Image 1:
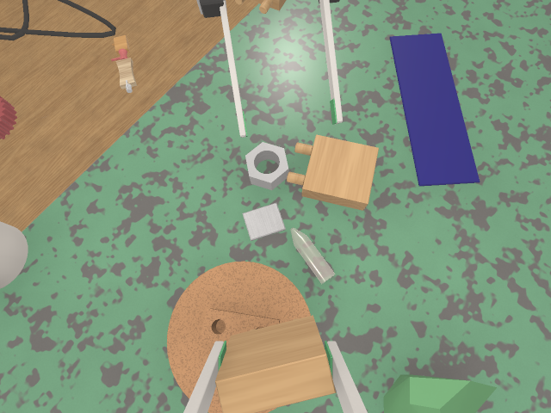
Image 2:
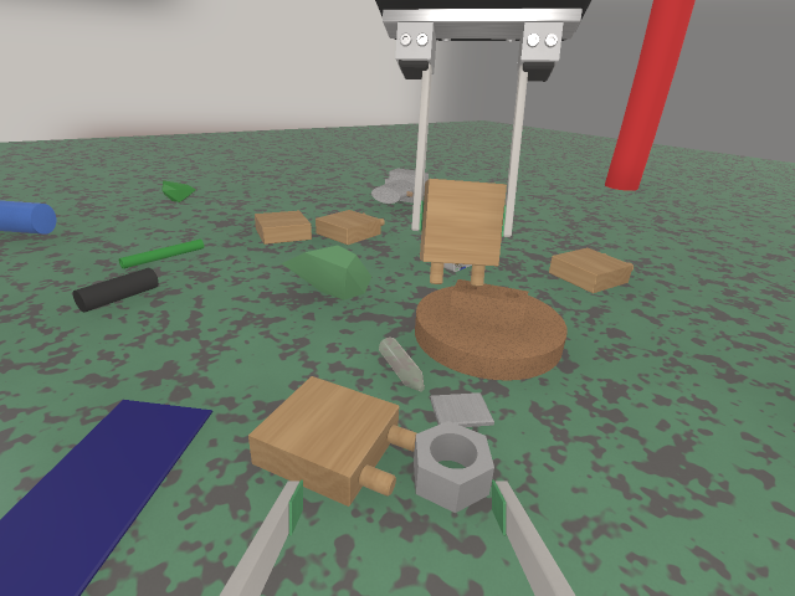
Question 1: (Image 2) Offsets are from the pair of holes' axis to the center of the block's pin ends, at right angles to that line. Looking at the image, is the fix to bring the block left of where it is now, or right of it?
The fix is to bring it right.
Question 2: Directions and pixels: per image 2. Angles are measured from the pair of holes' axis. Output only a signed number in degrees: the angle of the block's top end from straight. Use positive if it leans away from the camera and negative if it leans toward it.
18
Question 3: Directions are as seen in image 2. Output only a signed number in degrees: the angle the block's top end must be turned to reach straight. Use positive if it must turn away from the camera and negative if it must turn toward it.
-18
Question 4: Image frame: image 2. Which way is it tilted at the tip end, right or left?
right
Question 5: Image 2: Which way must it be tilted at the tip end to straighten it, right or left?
left
